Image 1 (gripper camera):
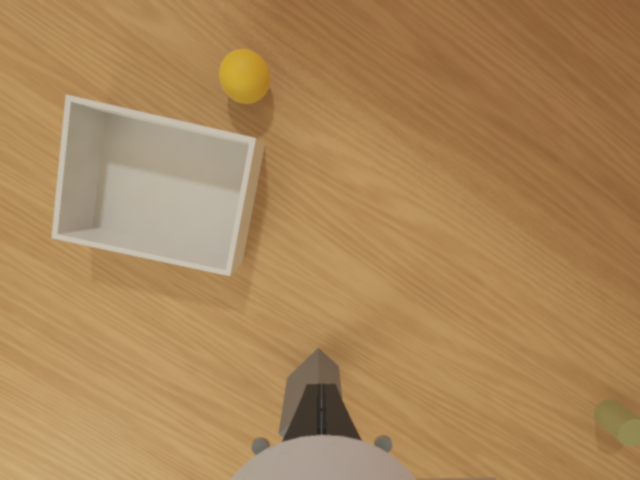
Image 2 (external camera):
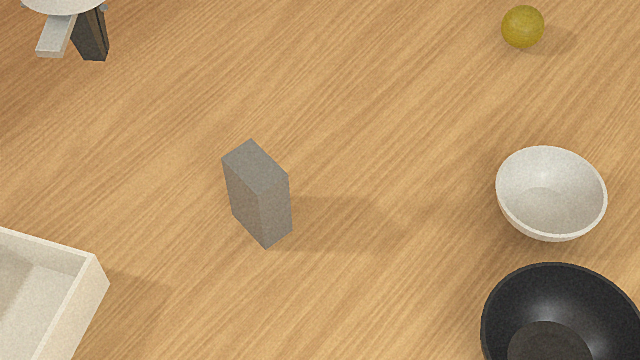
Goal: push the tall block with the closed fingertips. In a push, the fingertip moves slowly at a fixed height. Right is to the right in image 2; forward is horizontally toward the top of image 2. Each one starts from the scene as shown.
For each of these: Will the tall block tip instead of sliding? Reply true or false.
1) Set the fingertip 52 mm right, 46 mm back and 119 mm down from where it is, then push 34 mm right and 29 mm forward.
true
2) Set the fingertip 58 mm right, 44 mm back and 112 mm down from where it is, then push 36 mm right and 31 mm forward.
true
